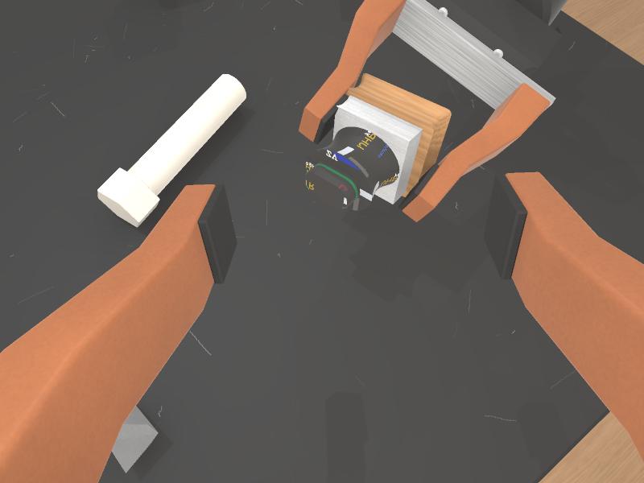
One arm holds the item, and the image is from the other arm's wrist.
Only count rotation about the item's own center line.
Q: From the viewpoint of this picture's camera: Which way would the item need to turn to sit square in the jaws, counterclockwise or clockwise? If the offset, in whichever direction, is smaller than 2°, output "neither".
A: clockwise
